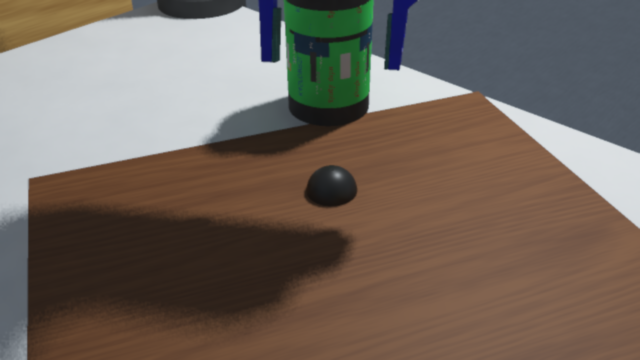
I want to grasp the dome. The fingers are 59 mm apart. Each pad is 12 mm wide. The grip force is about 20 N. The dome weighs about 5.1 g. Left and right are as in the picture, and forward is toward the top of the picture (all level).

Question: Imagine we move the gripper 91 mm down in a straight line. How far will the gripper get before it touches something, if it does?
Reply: About 84 mm
